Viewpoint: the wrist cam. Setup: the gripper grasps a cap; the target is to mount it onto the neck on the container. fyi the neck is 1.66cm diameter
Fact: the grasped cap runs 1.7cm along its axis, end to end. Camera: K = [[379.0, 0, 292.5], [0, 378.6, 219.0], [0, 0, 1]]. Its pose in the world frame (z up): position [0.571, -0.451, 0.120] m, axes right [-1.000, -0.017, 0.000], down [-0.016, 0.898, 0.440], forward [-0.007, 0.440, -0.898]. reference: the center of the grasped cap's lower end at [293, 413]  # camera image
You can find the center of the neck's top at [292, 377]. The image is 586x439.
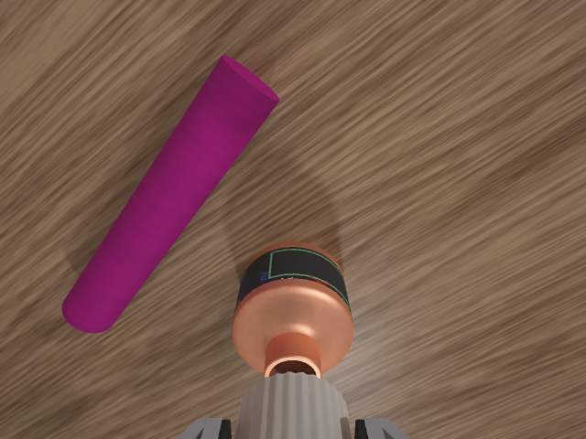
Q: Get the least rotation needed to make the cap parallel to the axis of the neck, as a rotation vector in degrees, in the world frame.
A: [-3, 0, 0]
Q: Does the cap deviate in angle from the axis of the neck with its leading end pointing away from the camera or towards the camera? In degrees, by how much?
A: 3° away
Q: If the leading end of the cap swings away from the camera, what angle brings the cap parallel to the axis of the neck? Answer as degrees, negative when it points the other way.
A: -3
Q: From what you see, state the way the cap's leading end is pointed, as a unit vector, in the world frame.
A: [0.00, 0.06, -1.00]
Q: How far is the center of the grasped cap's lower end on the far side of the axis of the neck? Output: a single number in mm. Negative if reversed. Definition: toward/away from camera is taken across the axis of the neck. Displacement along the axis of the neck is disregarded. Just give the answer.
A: -15.0
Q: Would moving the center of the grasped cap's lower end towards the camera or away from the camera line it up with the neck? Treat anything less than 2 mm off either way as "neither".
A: away
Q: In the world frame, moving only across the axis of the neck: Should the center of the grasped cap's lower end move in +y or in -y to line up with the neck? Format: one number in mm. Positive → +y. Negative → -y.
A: 15.0
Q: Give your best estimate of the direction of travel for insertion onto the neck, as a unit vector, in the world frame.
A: [0.00, 0.00, -1.00]
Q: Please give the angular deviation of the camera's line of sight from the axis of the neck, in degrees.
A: 49
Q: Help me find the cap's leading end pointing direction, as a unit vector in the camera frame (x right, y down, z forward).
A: [0.00, -0.38, 0.92]
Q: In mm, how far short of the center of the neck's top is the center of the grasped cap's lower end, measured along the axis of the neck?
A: 22.4 mm
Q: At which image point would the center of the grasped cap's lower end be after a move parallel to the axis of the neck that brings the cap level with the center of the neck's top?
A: [293, 337]
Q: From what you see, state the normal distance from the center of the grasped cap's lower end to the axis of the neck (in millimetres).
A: 15.0
